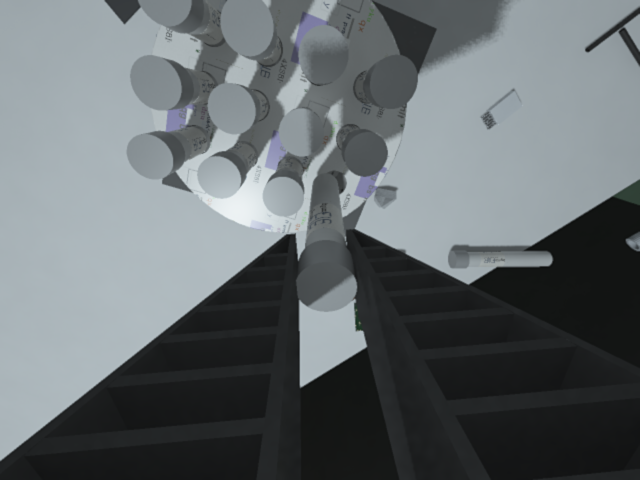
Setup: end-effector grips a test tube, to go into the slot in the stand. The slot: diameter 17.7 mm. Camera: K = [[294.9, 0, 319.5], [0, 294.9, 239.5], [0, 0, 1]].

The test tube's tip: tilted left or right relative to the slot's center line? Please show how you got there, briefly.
Tip at (325, 185)
50 mm back along its center line: (325, 216)
If it were straight, that would be at (330, 212)
The difference has a component of 5.5 px left
At about 2.02 px/mm, that's 5.5 / 2.02 = 2.7 mm
Its back end leans asin(2.7 / 50) = 3° that way, so its tip points right
Answer: Right
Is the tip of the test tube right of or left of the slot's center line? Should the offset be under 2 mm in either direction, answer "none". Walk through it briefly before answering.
Tip at (325, 185), slot at (333, 183)
Gap along the axis ≈ 10.4 mm
Pushed straight in, it lands at (324, 181)
Its miss has a component of 8.7 px left
Scale that way ≈ 1.48 px/mm
Offset = 8.7 / 1.48 = 5.9 mm
Answer: Left
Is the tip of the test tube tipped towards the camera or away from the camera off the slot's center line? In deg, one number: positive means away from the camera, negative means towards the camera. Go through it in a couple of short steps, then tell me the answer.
If it were straight, the test tube would be seen about 16° from end-on
It's seen about 18° from end-on
Its back end leans 18 - 16 = 2° away from the camera, so its tip points towards the camera
Answer: -2
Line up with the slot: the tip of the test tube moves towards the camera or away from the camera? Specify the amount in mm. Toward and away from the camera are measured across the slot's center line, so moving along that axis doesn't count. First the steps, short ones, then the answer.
Tip at (325, 185), slot at (333, 183)
Gap along the axis ≈ 10.4 mm
Pushed straight in, it lands at (324, 181)
Its miss has a component of 4.5 px towards the camera
Scale that way ≈ 1.44 px/mm
Offset = 4.5 / 1.44 = 3.1 mm
Answer: Away, 3.1 mm
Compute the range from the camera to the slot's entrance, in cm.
20.5 cm
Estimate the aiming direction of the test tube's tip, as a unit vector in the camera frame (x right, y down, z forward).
[0.01, -0.47, 0.88]
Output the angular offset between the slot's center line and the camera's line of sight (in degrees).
16 degrees
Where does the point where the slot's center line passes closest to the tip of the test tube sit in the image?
(335, 187)
